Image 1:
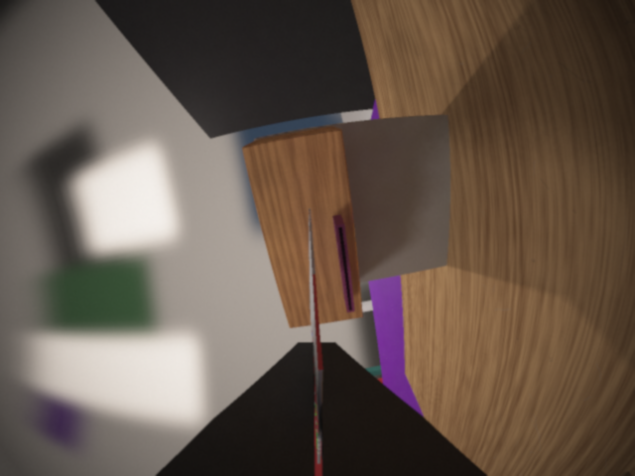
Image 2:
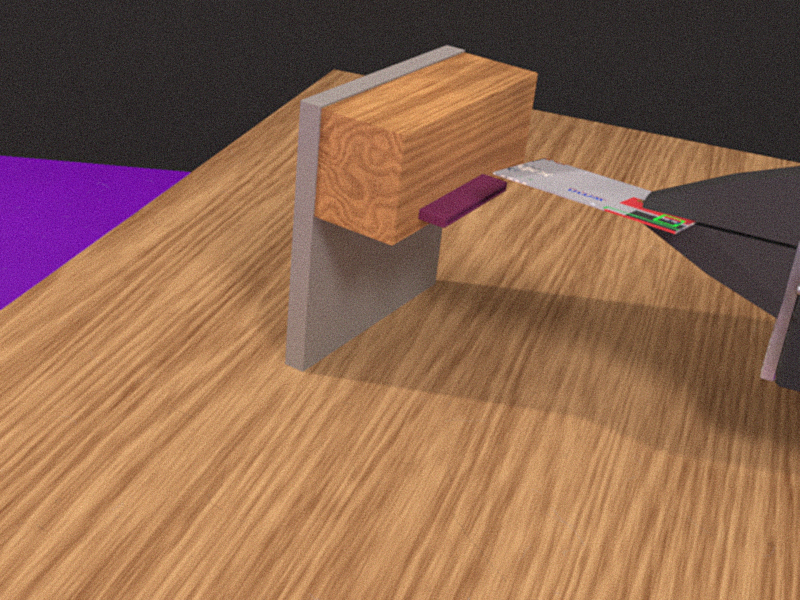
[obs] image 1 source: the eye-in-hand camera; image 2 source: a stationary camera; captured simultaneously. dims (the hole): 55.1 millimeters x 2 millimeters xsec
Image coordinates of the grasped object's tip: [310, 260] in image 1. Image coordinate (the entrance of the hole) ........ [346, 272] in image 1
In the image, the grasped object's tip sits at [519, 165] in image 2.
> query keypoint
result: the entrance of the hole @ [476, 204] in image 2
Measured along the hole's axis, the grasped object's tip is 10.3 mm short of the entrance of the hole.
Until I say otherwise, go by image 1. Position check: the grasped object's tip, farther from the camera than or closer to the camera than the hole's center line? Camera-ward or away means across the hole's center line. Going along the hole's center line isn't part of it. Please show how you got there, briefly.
Image 1: tip at [310, 260], hole at [346, 272]
Image 2: tip at [519, 165], hole at [476, 204]
Let g be the gap along the axis, d the offset away from image 1's camera, and s the offset to the right in image 1
s ≈ -17.3 mm
In image 1 it looks -10.0 mm out along the axis: 0.55 g + 0.83 d + 0.09 s = -10.0
In image 2 it looks 12.6 mm out along the axis: 0.91 g - 0.37 d + 0.18 s = 12.6
Solving: g = 10.3 mm, d = -17.0 mm
=> Closer
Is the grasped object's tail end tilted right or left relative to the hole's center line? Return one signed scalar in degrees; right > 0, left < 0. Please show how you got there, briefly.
Tip at [310, 260]
50 mm back along its center line: [313, 334]
If it were straight, that would be at [313, 334]
The difference has a component of 0.0 px left
At about 2.98 px/mm, that's 0.0 / 2.98 = 0.0 mm
Its tail end leans asin(0.0 / 50) = 0° that way
=> 0
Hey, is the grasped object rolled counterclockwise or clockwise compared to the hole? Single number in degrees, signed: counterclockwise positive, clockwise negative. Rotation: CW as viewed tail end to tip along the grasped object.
-9
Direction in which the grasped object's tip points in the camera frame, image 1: [-0.05, -0.43, 0.90]
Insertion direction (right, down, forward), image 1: [-0.05, -0.43, 0.90]
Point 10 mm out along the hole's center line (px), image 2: [495, 210]
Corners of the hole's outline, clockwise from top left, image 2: [446, 220], [505, 185], [504, 189], [446, 224]
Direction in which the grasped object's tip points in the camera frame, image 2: [-0.83, -0.33, 0.44]
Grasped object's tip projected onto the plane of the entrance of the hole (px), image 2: [499, 159]
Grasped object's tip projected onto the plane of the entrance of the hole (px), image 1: [309, 250]
